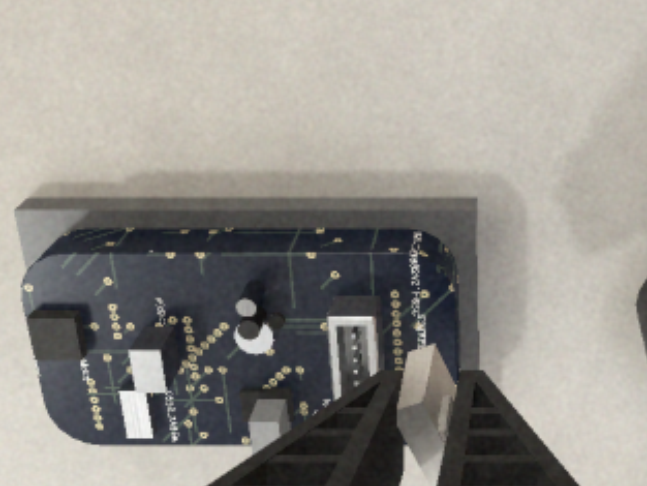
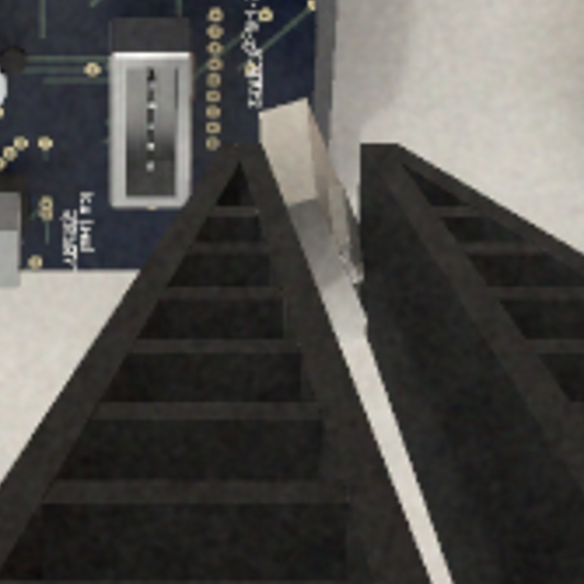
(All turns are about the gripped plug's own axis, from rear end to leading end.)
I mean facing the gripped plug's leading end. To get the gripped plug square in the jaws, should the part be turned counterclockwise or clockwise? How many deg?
Counterclockwise, 22°
